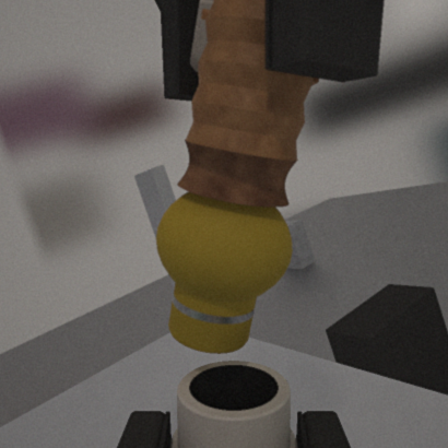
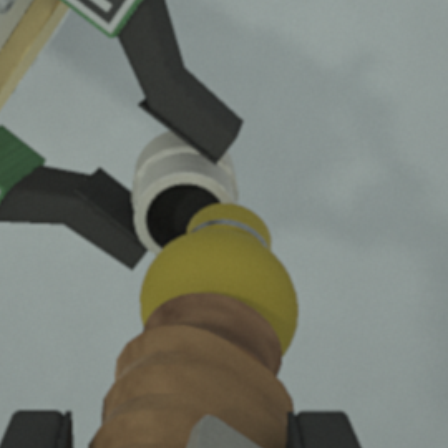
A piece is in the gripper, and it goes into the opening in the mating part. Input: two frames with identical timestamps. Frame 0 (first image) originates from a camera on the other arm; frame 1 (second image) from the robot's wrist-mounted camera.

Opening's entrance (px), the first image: x=233, y=385
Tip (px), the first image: x=208, y=332
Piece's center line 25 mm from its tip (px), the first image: x=227, y=225
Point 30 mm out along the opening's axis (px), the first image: x=233, y=242
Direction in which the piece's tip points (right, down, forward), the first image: [-0.18, 0.98, 0.13]
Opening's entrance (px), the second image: x=185, y=220
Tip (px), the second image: x=229, y=237
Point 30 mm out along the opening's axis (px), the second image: x=187, y=301
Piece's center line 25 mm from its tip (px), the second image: x=215, y=319
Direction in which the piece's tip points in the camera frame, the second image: [0.18, -0.36, 0.92]
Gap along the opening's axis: 0.008 m
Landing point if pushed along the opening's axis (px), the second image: x=226, y=218
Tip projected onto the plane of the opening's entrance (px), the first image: x=208, y=368
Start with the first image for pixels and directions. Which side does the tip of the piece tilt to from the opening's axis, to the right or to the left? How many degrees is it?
9.9° left
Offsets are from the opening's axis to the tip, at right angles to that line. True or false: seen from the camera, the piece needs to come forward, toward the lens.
True
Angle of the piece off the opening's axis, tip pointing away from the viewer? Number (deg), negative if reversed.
5.2
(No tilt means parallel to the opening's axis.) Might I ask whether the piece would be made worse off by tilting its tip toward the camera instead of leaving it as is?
No
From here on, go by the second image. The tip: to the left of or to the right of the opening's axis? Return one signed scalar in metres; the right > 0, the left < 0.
0.009
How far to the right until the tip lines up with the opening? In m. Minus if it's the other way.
-0.009
